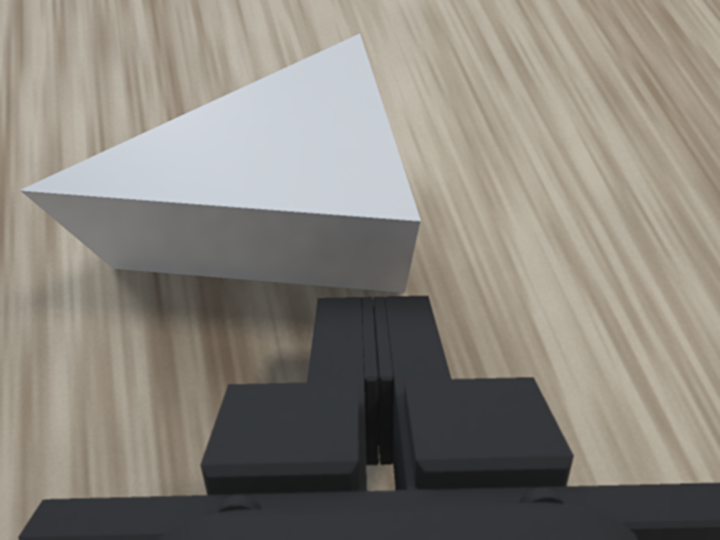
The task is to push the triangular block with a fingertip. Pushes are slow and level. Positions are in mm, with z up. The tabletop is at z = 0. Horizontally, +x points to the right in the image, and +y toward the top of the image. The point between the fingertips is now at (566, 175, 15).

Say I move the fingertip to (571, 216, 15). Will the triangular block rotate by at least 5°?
Yes
